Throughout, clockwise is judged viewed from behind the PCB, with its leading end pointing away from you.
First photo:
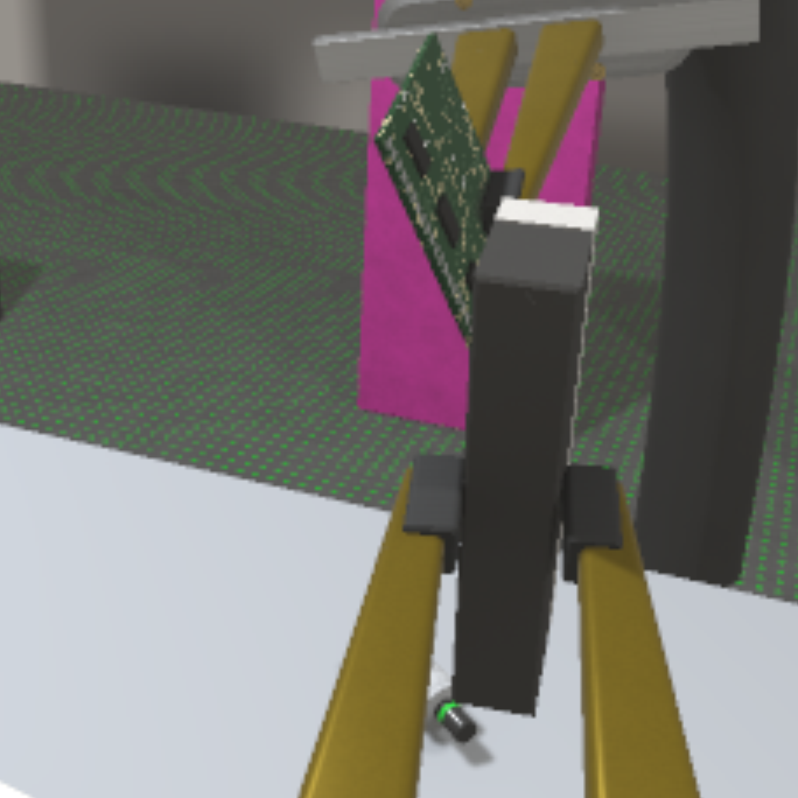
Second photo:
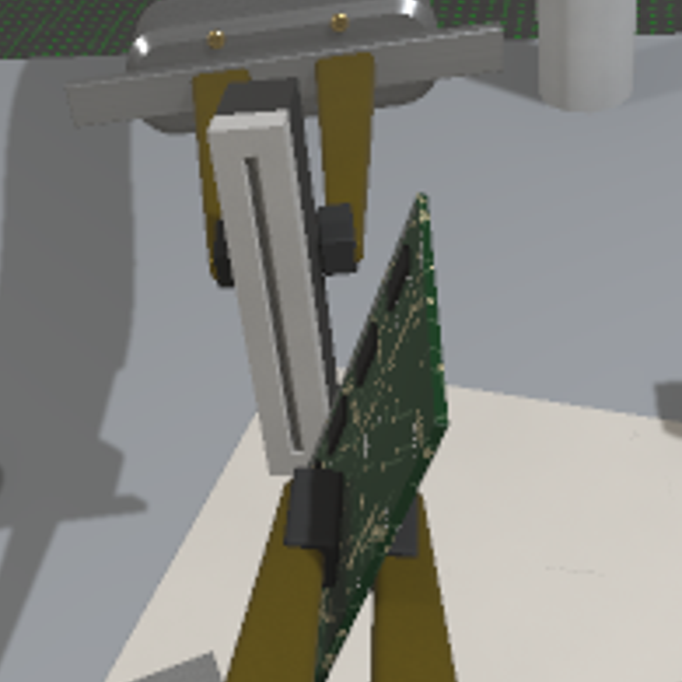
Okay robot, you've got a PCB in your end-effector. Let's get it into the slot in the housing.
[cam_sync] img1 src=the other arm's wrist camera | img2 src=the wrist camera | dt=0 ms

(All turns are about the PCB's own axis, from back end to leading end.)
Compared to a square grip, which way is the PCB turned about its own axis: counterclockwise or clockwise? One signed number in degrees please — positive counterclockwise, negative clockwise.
-14

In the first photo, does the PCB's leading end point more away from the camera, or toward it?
toward

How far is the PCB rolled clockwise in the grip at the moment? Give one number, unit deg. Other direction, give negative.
14
